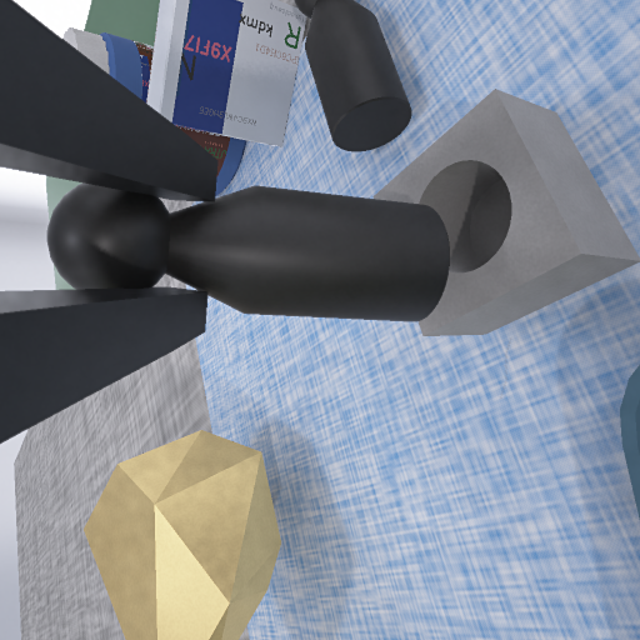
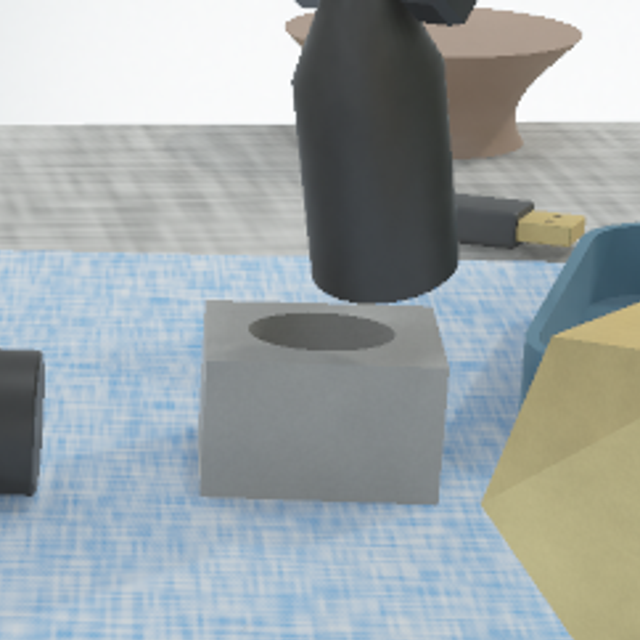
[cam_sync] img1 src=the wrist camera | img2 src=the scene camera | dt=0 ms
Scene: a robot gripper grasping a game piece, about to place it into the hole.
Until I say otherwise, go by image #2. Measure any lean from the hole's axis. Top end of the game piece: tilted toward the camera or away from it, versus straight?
Toward
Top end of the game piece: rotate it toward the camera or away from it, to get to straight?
Away
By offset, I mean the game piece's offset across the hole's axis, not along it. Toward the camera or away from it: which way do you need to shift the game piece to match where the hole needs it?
Away
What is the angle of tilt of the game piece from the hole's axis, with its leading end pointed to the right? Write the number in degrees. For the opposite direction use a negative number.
8.3
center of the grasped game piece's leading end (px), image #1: (416, 263)
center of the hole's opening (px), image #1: (459, 217)
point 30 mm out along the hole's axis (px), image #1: (359, 201)
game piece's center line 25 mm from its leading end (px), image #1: (304, 254)
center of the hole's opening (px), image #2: (321, 331)
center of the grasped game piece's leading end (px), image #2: (385, 268)
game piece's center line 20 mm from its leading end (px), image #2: (375, 162)
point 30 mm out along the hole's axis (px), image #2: (333, 159)
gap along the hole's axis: 13 mm
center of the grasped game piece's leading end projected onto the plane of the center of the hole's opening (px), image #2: (379, 341)
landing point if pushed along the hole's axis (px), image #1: (455, 266)
